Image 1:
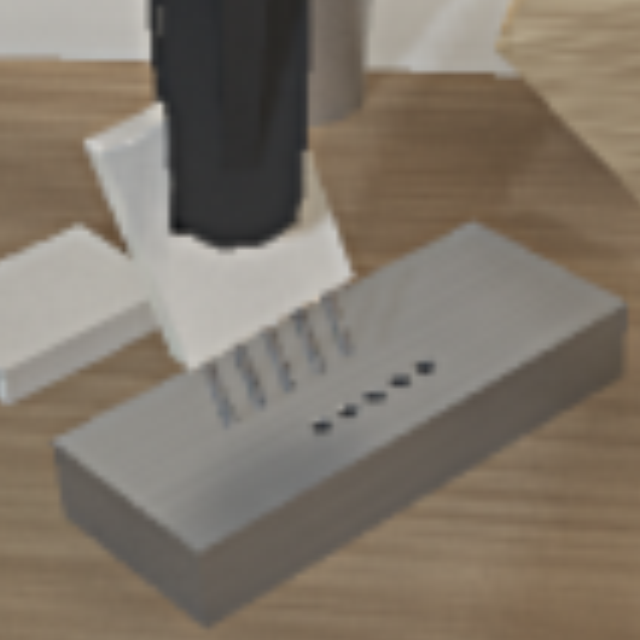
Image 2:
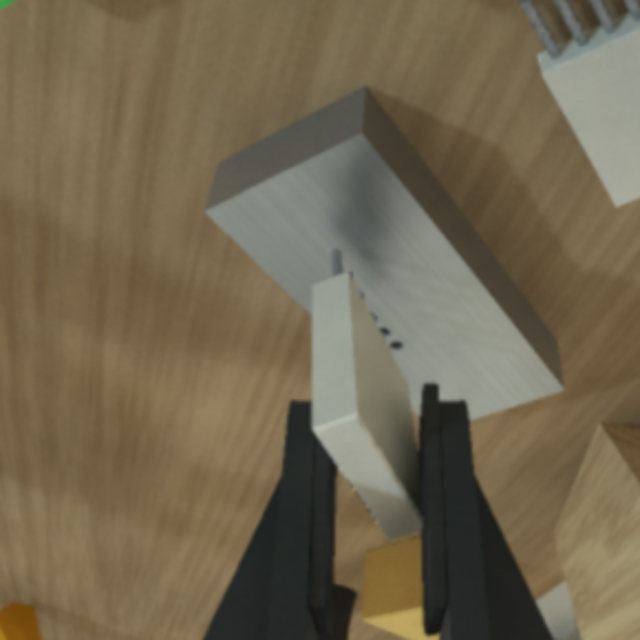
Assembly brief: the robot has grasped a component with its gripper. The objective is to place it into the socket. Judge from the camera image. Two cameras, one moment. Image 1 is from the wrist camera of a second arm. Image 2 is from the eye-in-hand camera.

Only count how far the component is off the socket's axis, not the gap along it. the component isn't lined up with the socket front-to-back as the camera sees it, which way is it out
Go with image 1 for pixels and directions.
forward, toward the camera

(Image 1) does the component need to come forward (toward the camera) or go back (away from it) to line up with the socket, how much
back, 2.3 mm

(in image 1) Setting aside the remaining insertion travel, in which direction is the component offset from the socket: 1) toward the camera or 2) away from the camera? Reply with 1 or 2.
1

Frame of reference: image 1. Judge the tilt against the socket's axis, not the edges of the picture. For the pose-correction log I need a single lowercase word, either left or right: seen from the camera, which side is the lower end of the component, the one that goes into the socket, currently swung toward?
right

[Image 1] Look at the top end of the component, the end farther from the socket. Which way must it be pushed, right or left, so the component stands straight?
Right

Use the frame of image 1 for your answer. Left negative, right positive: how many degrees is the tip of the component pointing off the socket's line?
15°

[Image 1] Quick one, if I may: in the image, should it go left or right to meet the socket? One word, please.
right

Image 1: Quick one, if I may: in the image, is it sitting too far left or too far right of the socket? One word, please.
left

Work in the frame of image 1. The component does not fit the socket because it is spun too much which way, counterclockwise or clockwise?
clockwise

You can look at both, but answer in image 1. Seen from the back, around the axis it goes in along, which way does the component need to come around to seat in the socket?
Counterclockwise

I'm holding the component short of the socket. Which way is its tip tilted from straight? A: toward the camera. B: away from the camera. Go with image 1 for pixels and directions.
A

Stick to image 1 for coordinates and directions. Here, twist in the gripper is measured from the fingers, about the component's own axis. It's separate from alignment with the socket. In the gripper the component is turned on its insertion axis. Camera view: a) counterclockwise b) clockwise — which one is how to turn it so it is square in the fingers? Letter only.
b

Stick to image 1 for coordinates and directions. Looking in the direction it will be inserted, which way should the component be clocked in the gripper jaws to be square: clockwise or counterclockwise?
Clockwise
